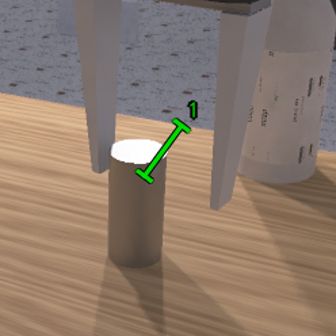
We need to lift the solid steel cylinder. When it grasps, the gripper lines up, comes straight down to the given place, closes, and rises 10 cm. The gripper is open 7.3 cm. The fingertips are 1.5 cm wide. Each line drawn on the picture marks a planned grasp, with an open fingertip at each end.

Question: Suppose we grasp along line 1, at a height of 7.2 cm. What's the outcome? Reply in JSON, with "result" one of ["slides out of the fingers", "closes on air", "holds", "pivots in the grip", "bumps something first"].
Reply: {"result": "closes on air"}
